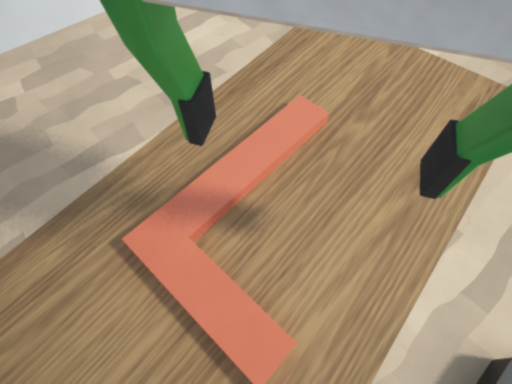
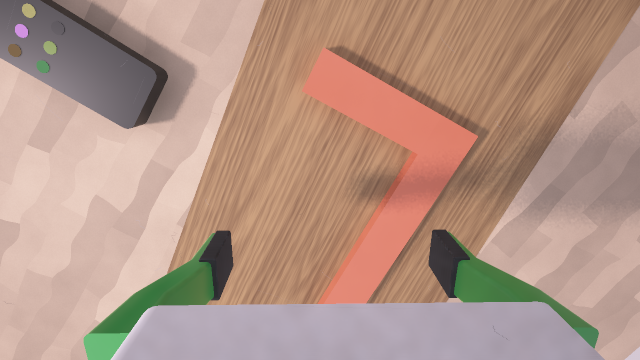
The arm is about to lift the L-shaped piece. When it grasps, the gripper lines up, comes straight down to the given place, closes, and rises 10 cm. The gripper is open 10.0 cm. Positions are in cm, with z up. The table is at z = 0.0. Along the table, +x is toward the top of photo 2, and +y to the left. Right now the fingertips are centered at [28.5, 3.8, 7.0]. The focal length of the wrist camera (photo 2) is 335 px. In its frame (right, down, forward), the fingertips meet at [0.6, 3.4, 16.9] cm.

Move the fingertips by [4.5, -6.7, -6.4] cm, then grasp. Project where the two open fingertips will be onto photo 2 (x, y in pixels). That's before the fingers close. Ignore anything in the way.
[353, 136] and [505, 136]

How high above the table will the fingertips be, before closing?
0.7 cm

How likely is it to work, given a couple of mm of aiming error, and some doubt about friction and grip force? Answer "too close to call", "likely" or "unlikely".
likely

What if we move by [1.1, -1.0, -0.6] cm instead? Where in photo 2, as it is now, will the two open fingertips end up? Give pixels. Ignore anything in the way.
[252, 224] and [447, 223]

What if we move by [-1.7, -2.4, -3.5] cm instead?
[286, 244] and [446, 243]
